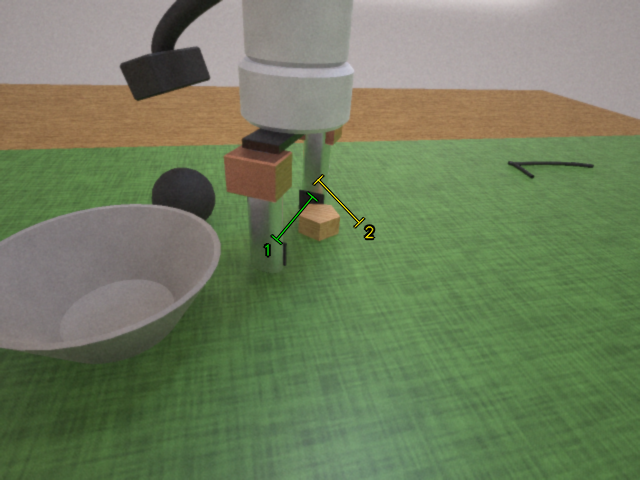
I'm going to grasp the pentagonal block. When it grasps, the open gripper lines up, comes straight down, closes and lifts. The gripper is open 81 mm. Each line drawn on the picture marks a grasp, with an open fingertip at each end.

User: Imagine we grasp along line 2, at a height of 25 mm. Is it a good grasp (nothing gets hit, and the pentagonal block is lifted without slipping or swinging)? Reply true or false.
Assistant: false
